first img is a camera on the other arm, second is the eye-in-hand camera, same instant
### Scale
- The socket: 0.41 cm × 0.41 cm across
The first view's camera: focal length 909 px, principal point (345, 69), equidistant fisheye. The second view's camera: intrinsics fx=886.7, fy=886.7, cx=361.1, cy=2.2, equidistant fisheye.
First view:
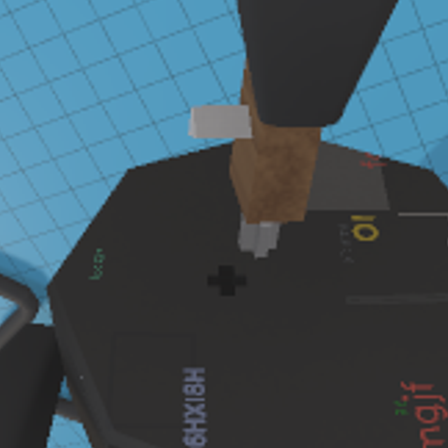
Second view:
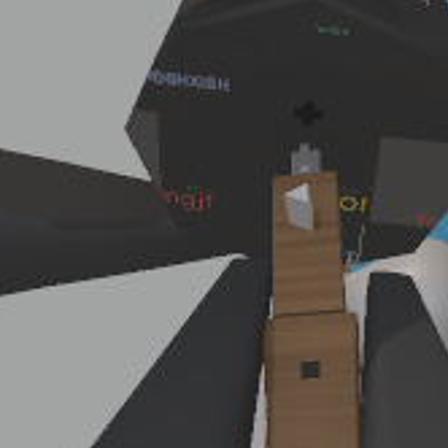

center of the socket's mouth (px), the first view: (227, 280)
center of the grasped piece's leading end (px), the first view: (256, 246)
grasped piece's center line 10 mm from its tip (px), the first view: (270, 166)
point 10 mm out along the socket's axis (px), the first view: (228, 214)
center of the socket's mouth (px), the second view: (308, 114)
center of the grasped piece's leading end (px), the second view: (305, 154)
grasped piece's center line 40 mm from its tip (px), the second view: (313, 417)
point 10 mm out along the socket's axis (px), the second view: (301, 159)
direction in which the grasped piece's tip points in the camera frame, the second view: [-0.06, -0.56, 0.83]
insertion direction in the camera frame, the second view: [0.03, -0.47, 0.88]
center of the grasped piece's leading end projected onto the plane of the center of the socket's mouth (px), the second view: (309, 131)
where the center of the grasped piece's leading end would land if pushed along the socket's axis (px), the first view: (254, 278)
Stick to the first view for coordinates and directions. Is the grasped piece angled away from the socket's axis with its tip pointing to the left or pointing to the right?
left
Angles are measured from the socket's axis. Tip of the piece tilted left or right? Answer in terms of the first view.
Left
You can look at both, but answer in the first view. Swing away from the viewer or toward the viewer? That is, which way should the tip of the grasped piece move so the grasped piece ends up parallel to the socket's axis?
away
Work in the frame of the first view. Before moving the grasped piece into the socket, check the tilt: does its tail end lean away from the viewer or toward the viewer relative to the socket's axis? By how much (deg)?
away, 6.5 degrees
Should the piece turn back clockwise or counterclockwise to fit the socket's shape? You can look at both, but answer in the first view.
clockwise
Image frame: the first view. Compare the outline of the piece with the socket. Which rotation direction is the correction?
Clockwise
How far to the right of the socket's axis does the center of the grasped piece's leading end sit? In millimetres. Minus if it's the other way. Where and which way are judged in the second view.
+0.4
